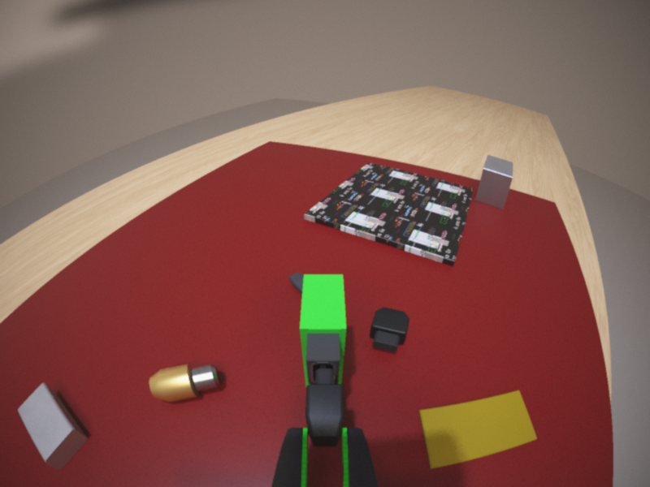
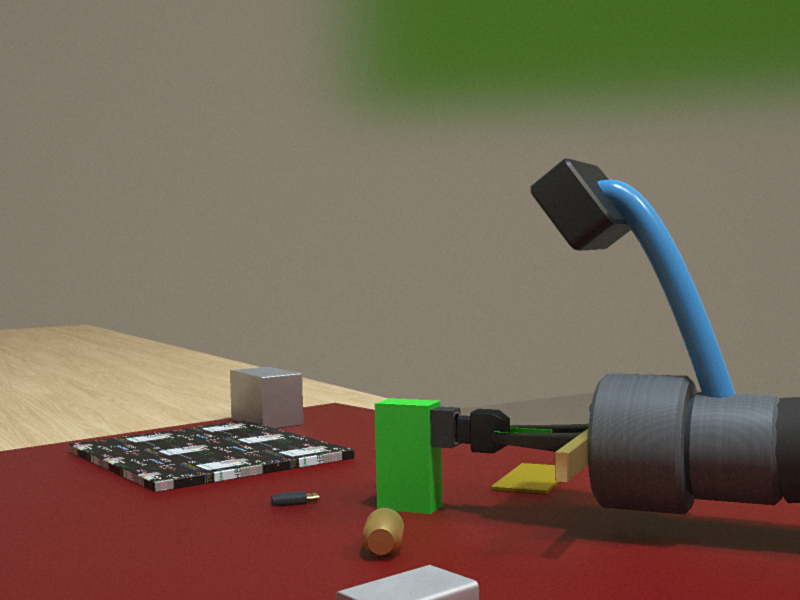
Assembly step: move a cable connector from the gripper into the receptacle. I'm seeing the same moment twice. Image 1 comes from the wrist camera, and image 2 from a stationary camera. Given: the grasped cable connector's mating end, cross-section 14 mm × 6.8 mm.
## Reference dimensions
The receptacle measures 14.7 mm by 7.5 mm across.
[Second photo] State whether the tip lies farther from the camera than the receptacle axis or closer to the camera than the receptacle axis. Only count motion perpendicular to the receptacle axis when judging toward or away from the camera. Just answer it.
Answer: farther
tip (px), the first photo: (325, 377)
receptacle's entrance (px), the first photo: (323, 373)
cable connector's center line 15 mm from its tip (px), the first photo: (325, 413)
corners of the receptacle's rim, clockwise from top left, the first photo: (312, 363), (333, 363), (332, 382), (313, 382)
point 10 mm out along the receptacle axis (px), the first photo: (322, 396)
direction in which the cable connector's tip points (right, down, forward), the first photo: [0.00, -0.59, 0.81]
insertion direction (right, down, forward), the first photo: [0.00, -0.59, 0.81]
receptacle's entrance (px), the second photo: (456, 427)
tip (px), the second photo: (459, 429)
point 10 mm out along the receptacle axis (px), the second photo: (475, 428)
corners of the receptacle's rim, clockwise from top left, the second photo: (453, 414), (459, 412), (459, 440), (454, 443)
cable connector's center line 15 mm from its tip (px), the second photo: (487, 430)
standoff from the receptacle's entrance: 1 mm
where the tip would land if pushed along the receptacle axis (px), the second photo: (457, 429)
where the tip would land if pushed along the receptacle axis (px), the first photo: (325, 374)
